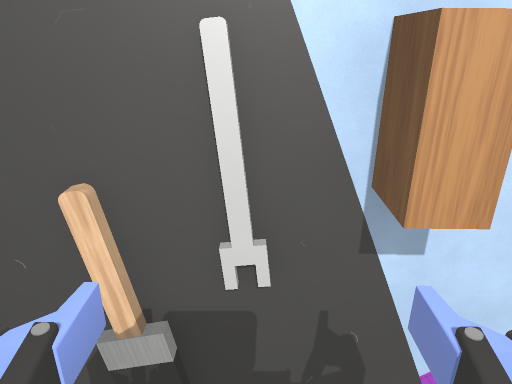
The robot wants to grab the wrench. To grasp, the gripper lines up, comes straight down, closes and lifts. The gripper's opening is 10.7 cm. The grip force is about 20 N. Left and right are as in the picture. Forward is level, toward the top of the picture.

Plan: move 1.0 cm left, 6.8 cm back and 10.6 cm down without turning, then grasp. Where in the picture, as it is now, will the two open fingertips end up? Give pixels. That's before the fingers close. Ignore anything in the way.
[164, 283] and [322, 285]

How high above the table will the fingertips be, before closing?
0.5 cm

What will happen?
It's held firmly, and lifts cleanly.
